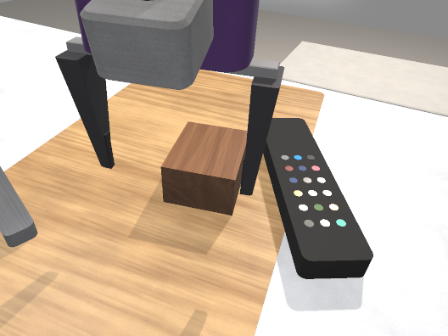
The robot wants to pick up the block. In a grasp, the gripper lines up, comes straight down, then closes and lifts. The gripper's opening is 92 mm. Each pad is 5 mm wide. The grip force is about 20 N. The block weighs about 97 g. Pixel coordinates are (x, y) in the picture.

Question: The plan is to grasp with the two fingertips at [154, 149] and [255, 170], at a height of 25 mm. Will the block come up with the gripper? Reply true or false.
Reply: true
